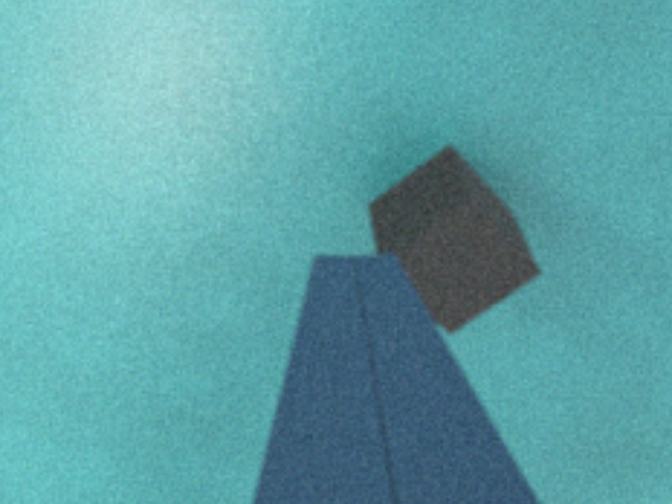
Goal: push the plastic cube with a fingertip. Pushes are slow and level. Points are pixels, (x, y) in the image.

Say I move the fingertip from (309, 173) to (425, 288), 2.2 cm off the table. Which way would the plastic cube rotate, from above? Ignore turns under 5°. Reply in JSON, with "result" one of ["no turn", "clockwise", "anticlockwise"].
{"result": "anticlockwise"}
